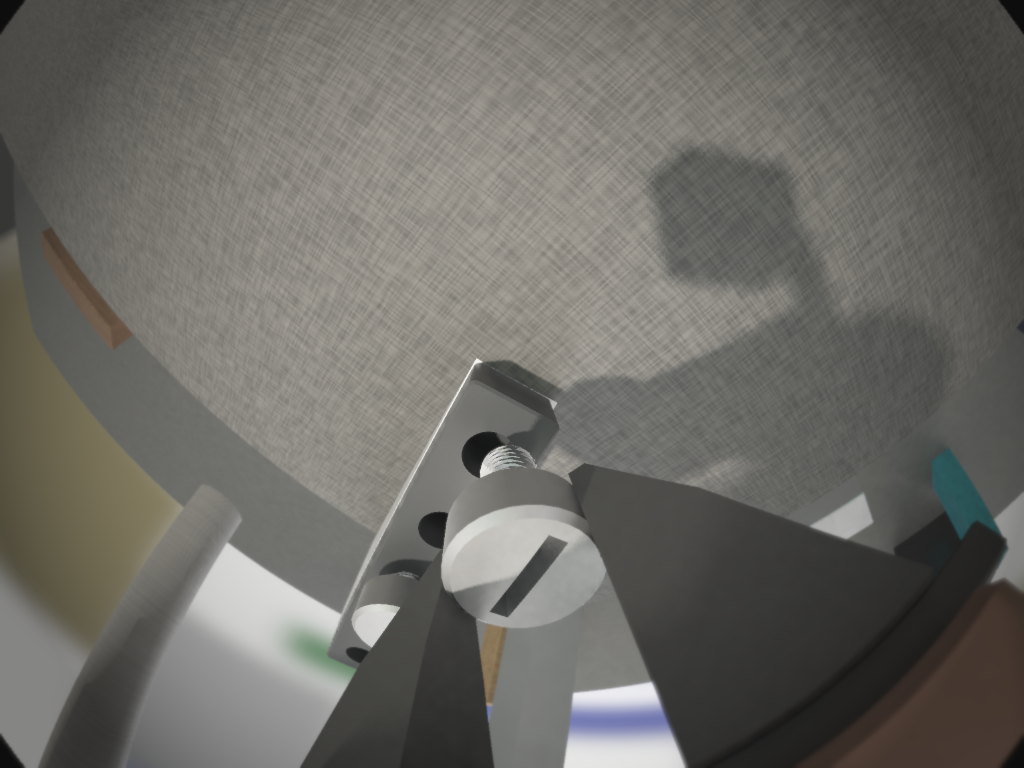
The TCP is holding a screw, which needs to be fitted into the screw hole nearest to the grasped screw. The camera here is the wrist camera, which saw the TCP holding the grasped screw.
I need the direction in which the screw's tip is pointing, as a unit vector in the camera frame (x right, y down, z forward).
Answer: [-0.08, -0.23, 0.97]
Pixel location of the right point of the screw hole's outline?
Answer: [516, 457]
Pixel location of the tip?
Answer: [508, 469]
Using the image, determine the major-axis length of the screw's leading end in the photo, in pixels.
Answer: 52 px
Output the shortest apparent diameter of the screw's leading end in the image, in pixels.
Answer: 46 px
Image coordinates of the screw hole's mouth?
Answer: [488, 456]
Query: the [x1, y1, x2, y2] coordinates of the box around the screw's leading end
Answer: [482, 445, 534, 491]
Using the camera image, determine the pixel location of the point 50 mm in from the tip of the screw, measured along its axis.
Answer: [523, 560]
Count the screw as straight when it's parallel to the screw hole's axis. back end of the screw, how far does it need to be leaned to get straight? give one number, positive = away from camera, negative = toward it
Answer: +3.0°
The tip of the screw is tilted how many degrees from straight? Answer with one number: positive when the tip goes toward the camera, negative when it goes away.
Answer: -3.0°
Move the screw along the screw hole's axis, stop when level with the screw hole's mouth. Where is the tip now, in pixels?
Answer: [508, 457]
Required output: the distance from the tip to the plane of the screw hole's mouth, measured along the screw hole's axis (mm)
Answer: 9.2 mm
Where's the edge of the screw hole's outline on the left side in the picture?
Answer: [461, 455]
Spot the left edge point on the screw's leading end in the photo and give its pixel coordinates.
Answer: [482, 469]
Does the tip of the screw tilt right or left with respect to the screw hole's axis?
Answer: Left
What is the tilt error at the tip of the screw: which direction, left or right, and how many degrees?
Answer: Left, 3.1°
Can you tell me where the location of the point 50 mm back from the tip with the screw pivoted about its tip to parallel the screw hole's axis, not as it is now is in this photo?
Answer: [512, 568]
